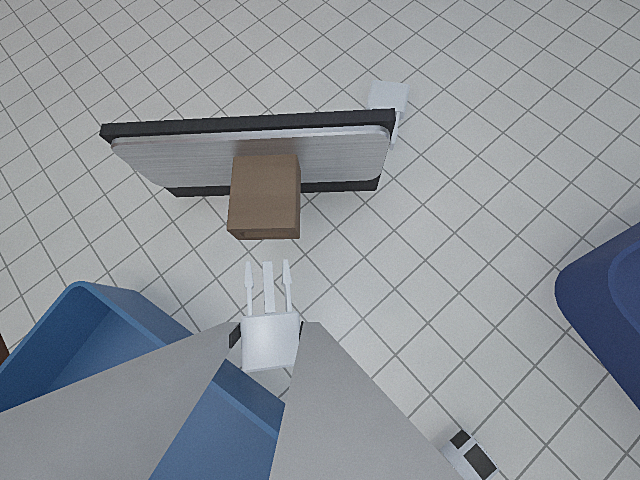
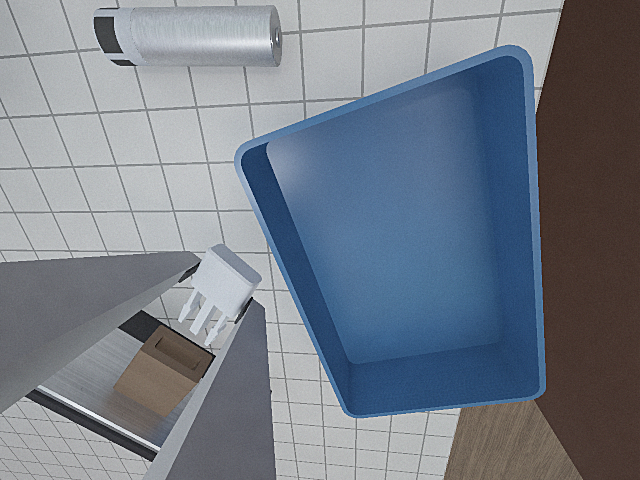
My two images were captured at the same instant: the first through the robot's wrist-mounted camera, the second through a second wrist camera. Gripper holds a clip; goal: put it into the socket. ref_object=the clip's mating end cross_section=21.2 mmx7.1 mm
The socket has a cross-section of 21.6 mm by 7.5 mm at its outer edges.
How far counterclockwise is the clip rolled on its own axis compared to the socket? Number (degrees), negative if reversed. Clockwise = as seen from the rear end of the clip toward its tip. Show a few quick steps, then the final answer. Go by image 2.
Across its tip, its midline runs from (183, 316) to (212, 342)
Matched to the socket, that would run from (179, 319) to (215, 338)
So it's rolled about 16° clockwise
=> -16
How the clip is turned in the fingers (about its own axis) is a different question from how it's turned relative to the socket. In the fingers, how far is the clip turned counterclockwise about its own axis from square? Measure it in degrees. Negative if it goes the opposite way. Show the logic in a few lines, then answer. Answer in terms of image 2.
Across its tip, its midline runs from (183, 316) to (212, 342)
Square in the fingers, that would run from (180, 318) to (214, 339)
So it's rolled about 12° clockwise
=> -12
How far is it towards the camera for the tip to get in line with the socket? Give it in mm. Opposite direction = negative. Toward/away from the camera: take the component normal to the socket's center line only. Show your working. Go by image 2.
Image 2: tip at (197, 329), socket at (178, 353)
Image 1: tip at (266, 262), socket at (264, 234)
Let g be the gap along the axis, d the offset away from image 2's camera, and s the offset to the right in image 2
s ≈ -0.3 mm
In image 2 it looks 12.7 mm out along the axis: 0.58 g + 0.82 d = 12.7
In image 1 it looks 13.0 mm out along the axis: 0.95 g + 0.3 d + 0.06 s = 13.0
Solving: g = 11.3 mm, d = 7.5 mm
=> 7.5
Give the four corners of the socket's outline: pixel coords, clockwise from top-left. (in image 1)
(238, 232), (286, 231), (289, 236), (243, 237)
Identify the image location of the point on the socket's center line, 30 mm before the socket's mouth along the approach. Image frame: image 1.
(261, 301)
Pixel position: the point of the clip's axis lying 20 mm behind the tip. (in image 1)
(269, 305)
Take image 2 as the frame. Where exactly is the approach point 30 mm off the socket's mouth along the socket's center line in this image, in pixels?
(208, 317)
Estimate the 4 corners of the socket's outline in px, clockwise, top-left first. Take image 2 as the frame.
(163, 335), (201, 358), (194, 371), (153, 347)
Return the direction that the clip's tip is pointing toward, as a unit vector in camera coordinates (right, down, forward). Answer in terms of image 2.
[-0.53, 0.74, 0.42]
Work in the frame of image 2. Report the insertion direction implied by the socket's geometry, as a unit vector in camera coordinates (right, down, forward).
[-0.62, 0.68, 0.40]
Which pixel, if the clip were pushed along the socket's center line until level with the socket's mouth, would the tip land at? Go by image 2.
(187, 341)
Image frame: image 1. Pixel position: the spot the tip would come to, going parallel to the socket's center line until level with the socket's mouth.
(268, 239)
